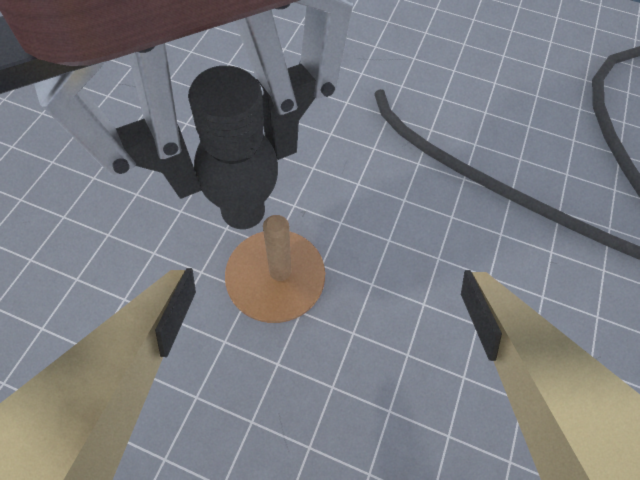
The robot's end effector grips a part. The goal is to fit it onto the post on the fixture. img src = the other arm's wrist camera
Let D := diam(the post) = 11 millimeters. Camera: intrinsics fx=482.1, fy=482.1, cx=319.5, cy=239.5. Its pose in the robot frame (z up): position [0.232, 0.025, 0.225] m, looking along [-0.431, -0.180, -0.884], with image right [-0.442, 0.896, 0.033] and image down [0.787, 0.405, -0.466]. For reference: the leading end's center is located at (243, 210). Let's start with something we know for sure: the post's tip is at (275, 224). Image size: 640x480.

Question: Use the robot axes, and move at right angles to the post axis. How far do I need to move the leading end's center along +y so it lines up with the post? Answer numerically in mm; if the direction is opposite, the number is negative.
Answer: 15.0

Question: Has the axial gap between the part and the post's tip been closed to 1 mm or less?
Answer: Yes

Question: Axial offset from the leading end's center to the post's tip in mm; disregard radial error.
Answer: 0.6 mm

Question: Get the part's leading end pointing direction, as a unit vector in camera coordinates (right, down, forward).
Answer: [-0.07, 0.44, 0.90]

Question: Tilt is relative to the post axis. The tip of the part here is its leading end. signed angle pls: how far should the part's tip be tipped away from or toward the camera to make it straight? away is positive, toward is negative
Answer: -2°

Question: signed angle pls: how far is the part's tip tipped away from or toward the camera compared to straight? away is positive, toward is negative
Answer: +2°

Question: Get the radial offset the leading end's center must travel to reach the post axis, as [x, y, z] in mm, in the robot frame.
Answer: [-0.8, 15.0, 0.0]

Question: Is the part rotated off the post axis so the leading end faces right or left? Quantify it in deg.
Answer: Left, 2°

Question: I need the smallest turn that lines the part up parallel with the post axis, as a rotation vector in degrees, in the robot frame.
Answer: [3, -1, 0]

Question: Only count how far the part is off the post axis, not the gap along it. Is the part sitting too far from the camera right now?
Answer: Yes

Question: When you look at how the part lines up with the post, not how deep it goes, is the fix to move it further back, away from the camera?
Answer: No

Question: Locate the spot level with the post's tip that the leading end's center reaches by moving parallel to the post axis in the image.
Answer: (243, 211)
